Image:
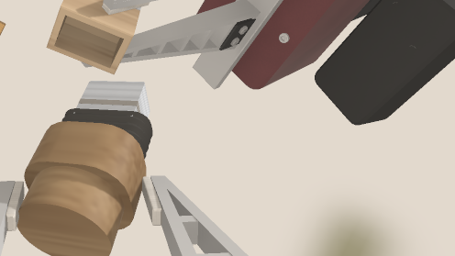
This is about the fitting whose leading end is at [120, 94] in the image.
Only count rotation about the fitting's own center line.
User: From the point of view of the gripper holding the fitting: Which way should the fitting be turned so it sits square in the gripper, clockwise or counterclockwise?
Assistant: Clockwise
